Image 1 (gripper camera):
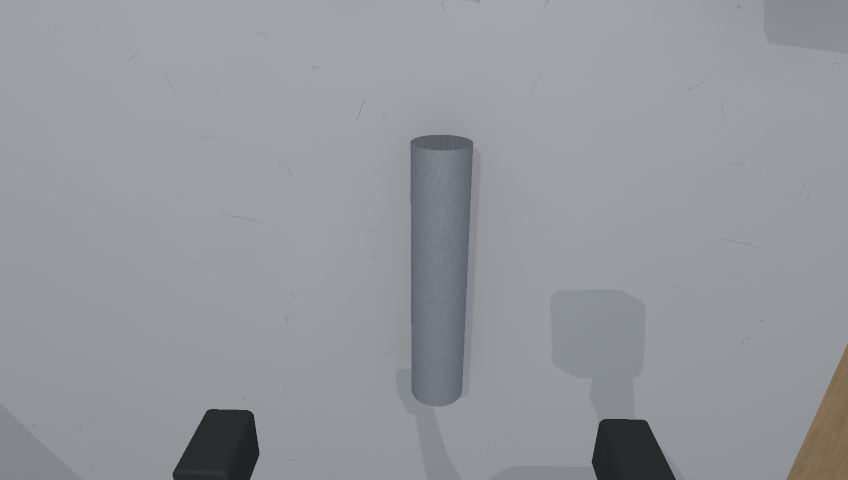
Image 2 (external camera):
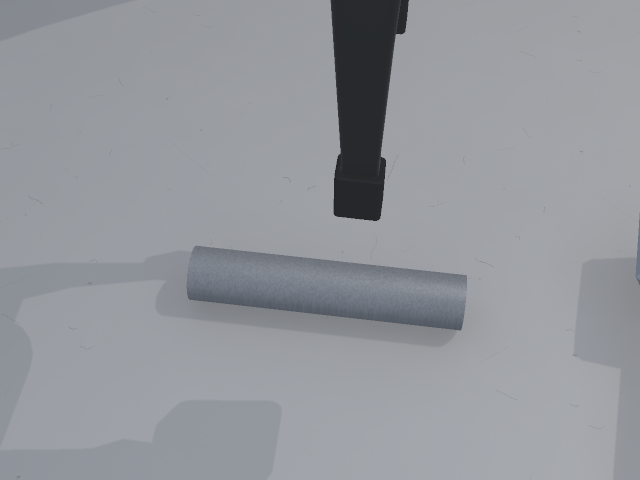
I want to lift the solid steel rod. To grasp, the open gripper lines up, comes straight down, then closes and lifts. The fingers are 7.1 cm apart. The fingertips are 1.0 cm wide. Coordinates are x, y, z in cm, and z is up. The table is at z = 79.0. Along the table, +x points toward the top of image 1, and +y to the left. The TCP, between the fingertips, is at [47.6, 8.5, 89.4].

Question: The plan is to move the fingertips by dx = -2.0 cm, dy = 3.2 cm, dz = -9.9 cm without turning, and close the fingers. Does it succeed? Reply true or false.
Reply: false

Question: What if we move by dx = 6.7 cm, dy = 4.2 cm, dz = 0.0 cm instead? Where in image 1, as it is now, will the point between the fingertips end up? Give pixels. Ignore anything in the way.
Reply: [162, 118]

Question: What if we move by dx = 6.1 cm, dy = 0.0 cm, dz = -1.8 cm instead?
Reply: [427, 128]

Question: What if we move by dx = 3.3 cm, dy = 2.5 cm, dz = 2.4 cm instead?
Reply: [251, 386]

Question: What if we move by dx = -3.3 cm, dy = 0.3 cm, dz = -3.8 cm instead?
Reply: [418, 426]

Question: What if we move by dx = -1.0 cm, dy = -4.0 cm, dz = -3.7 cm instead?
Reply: [569, 368]
